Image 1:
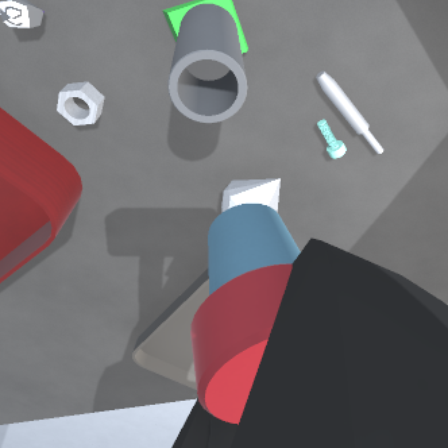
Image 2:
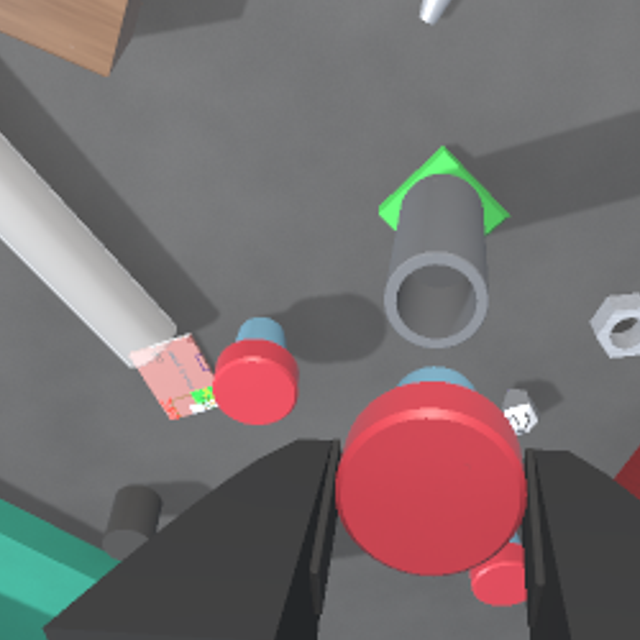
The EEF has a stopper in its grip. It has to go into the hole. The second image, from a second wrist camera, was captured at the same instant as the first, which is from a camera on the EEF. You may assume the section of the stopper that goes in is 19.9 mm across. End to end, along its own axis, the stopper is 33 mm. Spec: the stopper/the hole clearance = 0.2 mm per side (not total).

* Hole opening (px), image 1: (208, 88)
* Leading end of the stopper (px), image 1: (245, 231)
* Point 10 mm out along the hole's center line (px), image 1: (207, 101)
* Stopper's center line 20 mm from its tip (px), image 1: (267, 309)
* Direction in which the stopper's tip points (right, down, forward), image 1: [-0.24, -0.57, 0.79]
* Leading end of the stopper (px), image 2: (434, 409)
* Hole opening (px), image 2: (436, 302)
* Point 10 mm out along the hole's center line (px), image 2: (435, 319)
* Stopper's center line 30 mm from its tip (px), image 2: (430, 488)
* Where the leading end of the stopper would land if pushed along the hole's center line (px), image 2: (442, 266)
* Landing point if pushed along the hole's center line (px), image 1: (232, 102)
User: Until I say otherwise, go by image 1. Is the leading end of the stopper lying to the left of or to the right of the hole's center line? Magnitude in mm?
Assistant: Right, 8.1 mm
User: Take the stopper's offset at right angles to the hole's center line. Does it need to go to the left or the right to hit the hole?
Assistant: left
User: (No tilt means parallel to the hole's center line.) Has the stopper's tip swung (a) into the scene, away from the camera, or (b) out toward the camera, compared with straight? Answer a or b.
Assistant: b
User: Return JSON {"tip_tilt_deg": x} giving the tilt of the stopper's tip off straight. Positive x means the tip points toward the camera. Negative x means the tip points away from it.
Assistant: {"tip_tilt_deg": 4}
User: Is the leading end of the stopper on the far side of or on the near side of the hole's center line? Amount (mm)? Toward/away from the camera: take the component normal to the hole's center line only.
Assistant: Far side, 5.3 mm
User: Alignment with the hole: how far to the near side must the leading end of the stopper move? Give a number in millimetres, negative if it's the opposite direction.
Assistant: 5.3
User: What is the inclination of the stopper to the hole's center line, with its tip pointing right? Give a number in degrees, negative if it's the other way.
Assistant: -8
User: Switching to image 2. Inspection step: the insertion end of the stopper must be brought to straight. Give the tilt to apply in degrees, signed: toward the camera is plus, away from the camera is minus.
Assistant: 8°
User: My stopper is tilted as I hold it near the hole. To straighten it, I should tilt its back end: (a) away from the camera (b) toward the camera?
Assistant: a
